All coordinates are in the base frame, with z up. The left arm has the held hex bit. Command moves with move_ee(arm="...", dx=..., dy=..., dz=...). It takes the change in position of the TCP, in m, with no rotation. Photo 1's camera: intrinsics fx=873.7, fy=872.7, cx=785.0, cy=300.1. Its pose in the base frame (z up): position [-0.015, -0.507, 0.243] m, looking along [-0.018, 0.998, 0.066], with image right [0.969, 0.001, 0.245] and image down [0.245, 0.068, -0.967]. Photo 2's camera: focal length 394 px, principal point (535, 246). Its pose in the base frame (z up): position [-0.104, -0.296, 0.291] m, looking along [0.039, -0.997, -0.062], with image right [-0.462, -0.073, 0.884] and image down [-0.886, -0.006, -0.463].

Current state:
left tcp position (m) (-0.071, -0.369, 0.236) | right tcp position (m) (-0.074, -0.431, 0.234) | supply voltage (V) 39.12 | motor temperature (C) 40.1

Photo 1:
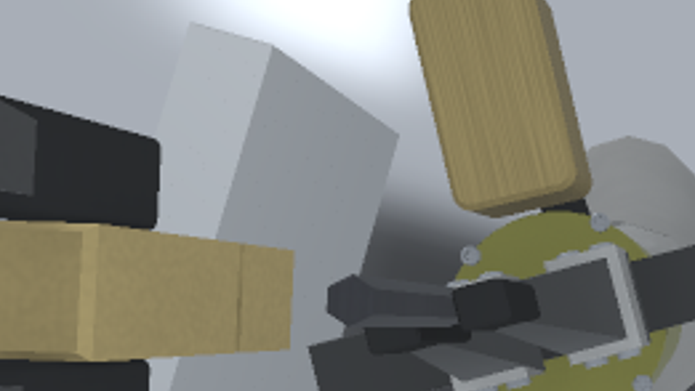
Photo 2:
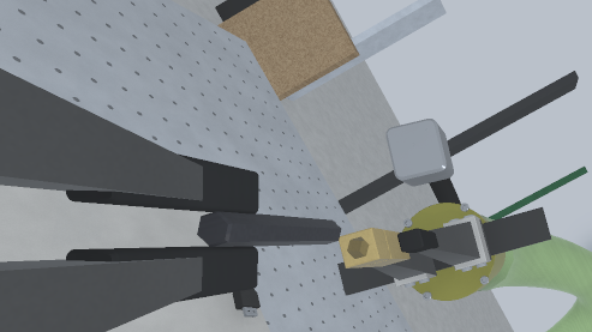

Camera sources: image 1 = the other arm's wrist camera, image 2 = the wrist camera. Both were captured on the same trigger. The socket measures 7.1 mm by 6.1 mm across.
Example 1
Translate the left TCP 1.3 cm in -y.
move_ee(arm="left", dx=0.000, dy=-0.013, dz=0.000)
